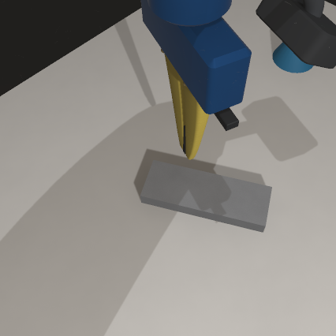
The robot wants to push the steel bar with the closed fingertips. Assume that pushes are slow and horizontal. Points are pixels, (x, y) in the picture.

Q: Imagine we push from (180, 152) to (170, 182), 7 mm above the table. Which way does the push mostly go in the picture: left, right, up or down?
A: down

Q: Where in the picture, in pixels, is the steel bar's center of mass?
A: (206, 194)

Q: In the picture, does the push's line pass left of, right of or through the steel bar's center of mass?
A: Left of it

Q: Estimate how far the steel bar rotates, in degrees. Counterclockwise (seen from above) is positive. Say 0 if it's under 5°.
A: 20
